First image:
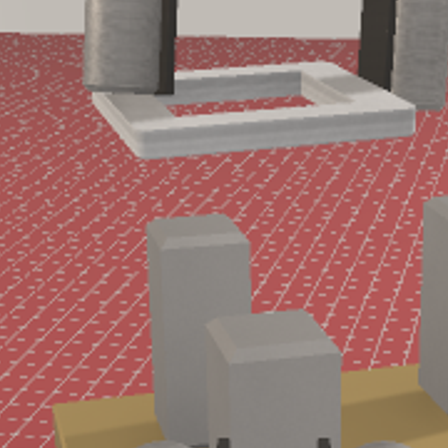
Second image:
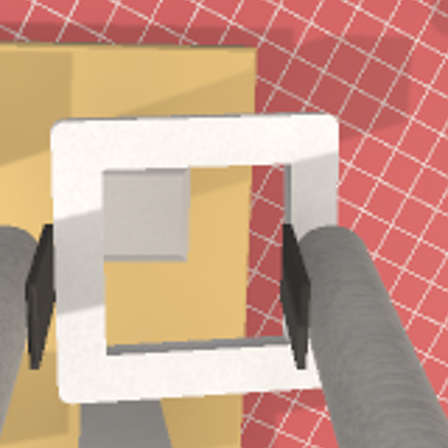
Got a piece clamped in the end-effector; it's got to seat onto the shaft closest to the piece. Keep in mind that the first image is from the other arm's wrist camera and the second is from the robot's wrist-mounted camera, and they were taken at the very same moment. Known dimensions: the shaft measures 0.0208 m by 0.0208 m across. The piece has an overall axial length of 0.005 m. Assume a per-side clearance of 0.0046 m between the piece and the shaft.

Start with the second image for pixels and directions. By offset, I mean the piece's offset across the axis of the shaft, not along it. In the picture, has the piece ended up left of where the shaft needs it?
No
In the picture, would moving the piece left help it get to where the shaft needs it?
Yes
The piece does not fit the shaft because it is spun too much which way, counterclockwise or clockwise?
counterclockwise
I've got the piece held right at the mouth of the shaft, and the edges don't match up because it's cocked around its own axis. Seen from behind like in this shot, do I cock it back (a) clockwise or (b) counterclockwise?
a
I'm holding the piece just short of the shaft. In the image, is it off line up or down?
up
